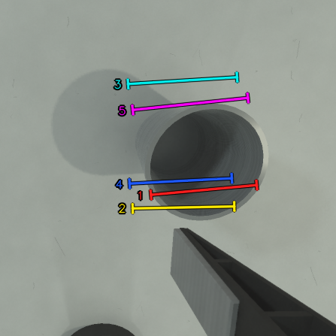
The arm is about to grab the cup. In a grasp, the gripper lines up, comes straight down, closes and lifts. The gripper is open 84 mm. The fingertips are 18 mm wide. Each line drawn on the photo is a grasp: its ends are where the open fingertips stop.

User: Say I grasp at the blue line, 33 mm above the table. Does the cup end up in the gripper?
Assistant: Yes
